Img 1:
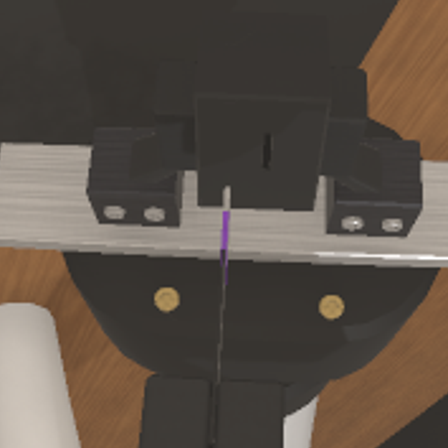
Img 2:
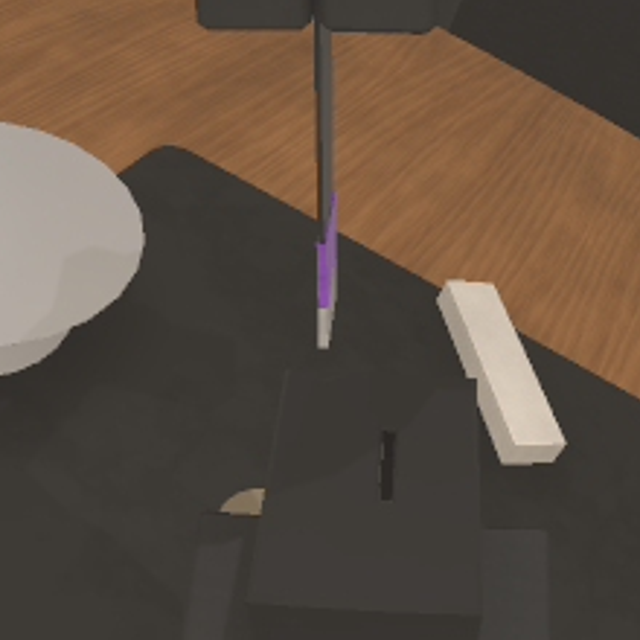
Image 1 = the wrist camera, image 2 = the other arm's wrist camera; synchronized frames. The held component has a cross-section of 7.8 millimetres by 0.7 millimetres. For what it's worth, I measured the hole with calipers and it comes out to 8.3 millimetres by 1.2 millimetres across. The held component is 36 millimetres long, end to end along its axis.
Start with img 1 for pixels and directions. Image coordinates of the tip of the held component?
(227, 205)
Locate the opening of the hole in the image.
(267, 153)
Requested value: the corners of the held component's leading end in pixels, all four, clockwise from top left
(224, 186), (230, 187), (229, 223), (224, 223)
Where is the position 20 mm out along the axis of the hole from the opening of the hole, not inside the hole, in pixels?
(264, 269)
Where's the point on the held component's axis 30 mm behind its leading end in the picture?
(214, 412)
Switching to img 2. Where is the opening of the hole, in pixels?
(387, 463)
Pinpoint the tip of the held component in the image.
(328, 318)
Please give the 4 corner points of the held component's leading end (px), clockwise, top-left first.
(328, 290), (336, 291), (328, 348), (319, 347)
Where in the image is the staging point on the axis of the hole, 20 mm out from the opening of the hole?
(391, 292)
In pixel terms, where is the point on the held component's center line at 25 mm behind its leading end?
(323, 33)
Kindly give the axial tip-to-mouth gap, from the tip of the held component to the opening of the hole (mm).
13.1 mm
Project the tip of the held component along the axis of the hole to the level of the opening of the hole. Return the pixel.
(331, 423)
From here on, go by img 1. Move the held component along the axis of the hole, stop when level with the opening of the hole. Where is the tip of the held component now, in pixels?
(231, 131)
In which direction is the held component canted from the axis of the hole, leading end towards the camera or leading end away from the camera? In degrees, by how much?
Away, 4°
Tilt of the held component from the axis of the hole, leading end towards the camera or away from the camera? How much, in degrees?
Away, 4°
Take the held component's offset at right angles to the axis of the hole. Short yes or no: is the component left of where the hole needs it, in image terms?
Yes
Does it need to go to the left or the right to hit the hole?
right
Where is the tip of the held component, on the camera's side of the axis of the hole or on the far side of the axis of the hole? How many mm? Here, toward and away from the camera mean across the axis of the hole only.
Camera's side, 4.6 mm
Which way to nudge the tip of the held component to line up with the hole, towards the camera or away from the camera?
Away
